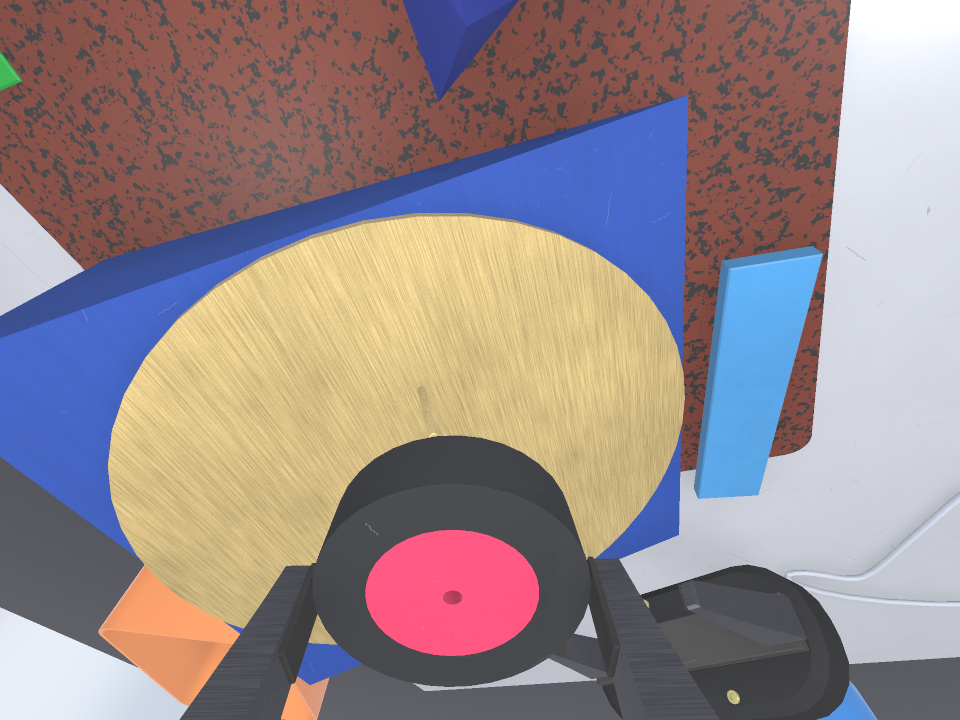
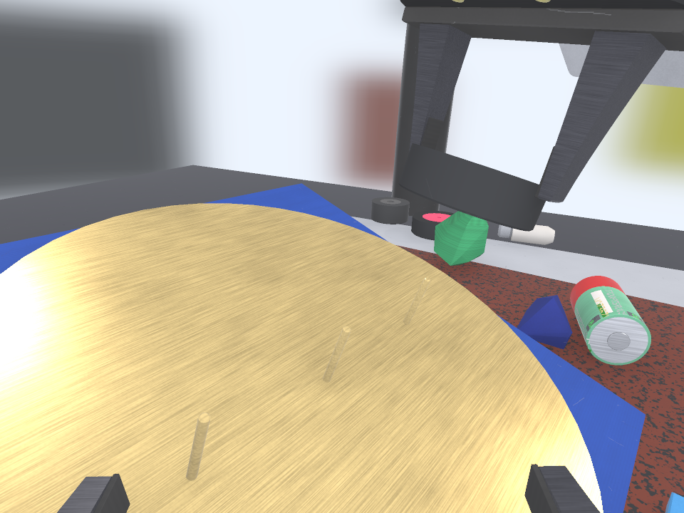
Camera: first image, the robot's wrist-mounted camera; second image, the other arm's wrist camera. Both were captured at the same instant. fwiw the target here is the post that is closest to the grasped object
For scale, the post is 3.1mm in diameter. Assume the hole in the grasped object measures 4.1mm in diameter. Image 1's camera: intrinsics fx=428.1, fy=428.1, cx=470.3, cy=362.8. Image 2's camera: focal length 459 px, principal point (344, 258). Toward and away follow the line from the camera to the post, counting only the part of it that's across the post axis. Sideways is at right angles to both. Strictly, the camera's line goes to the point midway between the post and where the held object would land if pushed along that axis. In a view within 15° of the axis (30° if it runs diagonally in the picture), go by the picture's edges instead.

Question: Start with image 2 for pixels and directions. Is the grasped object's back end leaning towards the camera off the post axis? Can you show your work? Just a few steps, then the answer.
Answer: If it were straight, the grasped object would be seen about 70° from end-on
It's seen about 86° from end-on
Its back end leans 86 - 70 = 16° away from the camera, so its leading end points towards the camera
=> no

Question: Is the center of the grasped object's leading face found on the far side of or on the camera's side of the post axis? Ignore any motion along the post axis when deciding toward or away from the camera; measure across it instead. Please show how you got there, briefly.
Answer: Image 2: leading end at (463, 206), post at (428, 278)
Image 1: leading end at (454, 534), post at (433, 437)
Let g be the gap along the axis, d the offset away from image 2's camera, and s the offset to the right in image 2
s ≈ -0.2 mm
In image 2 it looks 33.4 mm out along the axis: 0.87 g + 0.49 d = 33.4
In image 1 it looks 24.1 mm out along the axis: 0.67 g - 0.67 d - 0.31 s = 24.1
Solving: g = 37.5 mm, d = 1.6 mm
=> far side

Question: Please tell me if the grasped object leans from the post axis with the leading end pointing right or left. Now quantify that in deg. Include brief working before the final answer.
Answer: Leading end at (463, 206)
10 mm back along its center line: (472, 183)
If it were straight, that would be at (473, 185)
The difference has a component of 2.1 px left
At about 2.49 px/mm, that's 2.1 / 2.49 = 0.8 mm
Its back end leans asin(0.8 / 10) = 5° that way, so its leading end points right
=> right, 5°
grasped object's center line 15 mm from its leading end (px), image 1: (452, 586)
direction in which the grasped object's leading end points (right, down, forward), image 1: [-0.02, -0.37, 0.93]
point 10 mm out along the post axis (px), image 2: (436, 261)
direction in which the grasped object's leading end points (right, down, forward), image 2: [-0.31, 0.92, 0.26]
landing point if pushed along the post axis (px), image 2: (428, 276)
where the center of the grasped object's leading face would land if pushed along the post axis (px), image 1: (430, 435)

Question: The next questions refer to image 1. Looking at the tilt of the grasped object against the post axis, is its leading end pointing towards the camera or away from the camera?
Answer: away

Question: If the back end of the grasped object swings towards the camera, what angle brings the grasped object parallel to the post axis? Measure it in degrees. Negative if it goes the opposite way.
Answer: -12
